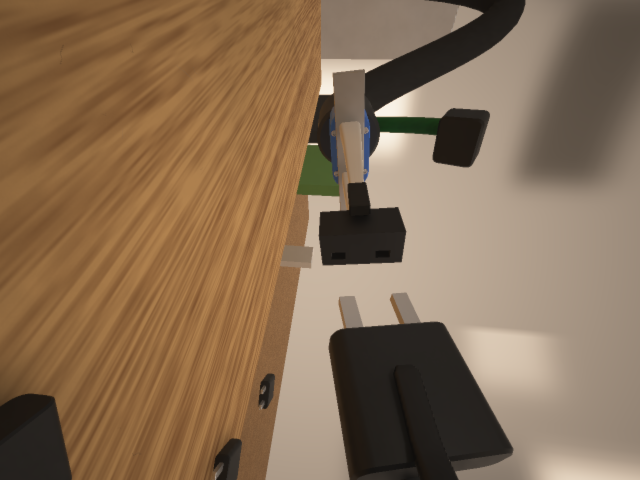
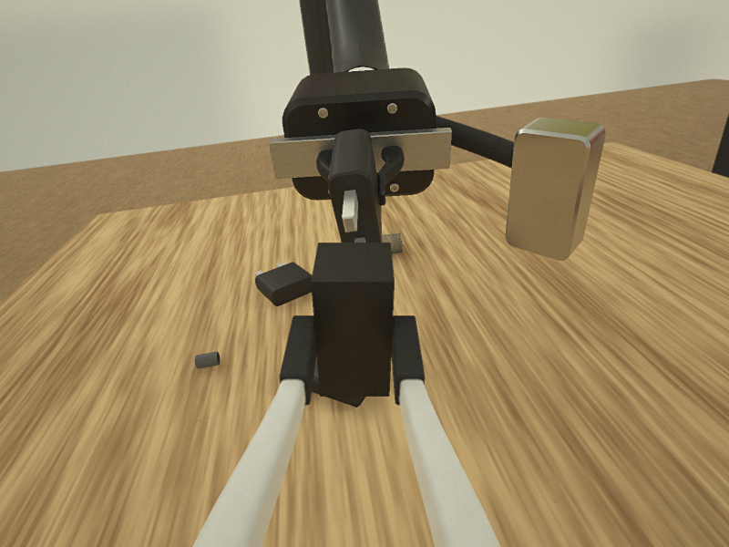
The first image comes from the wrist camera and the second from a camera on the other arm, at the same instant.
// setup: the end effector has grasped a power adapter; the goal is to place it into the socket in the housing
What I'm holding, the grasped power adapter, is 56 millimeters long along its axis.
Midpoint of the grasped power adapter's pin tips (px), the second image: (354, 250)
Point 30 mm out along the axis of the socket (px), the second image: (346, 253)
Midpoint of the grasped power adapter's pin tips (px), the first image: (372, 296)

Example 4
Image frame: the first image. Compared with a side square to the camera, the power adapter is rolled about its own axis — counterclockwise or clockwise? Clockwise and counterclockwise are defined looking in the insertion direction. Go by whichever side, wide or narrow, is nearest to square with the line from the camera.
Clockwise

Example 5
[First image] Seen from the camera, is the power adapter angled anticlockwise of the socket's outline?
No

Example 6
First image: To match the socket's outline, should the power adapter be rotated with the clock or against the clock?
against
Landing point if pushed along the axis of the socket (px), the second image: (353, 295)
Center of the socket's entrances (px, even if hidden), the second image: (343, 302)

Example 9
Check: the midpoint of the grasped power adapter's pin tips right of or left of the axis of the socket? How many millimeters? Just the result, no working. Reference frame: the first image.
Right, 2.9 mm

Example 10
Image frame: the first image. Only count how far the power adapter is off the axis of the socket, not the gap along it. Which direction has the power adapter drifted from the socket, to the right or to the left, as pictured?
It has drifted to the right.

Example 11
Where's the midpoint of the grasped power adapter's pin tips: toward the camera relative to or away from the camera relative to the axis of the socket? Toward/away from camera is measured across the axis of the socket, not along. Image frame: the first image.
Toward

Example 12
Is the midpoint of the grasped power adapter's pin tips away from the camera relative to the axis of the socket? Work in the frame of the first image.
No
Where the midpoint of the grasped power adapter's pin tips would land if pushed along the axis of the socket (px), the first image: (365, 250)
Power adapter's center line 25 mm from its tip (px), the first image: (392, 354)
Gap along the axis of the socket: 28.0 mm

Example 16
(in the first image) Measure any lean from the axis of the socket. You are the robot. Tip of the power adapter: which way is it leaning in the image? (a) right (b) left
b

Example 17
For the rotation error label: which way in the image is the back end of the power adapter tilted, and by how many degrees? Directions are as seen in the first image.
Right, 9.3°
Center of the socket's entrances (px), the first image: (360, 255)
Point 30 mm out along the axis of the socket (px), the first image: (366, 305)

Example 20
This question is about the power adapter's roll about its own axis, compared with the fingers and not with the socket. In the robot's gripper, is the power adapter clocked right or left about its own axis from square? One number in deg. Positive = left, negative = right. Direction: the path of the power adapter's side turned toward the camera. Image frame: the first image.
-5.1

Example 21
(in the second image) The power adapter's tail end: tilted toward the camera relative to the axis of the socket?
Yes

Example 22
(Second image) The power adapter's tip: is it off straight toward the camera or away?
Away, by 9.3°.
